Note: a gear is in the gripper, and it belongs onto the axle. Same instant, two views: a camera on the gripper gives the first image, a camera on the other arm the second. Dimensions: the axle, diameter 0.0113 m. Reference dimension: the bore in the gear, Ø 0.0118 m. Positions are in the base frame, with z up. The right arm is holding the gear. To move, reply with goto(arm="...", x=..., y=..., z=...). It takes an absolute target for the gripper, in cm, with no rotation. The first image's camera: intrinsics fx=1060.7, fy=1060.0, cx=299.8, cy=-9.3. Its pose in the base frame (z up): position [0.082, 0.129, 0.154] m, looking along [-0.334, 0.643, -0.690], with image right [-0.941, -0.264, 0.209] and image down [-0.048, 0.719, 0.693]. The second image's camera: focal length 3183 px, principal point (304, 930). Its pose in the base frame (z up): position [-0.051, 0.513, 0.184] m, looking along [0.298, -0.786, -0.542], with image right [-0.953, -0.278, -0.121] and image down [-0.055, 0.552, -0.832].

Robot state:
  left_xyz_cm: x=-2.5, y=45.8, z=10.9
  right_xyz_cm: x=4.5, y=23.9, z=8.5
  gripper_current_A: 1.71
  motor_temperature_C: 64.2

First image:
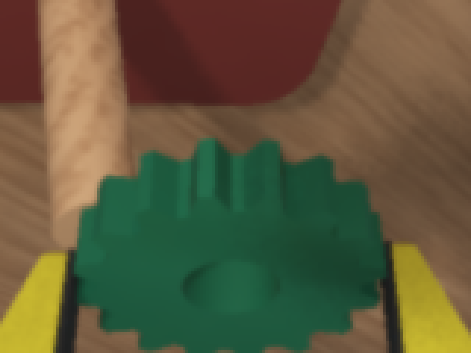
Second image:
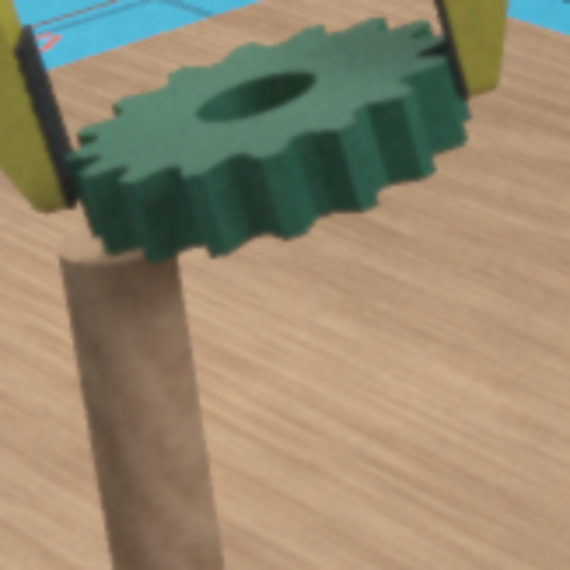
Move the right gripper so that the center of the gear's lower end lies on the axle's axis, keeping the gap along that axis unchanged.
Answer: goto(arm="right", x=6.1, y=24.4, z=8.5)
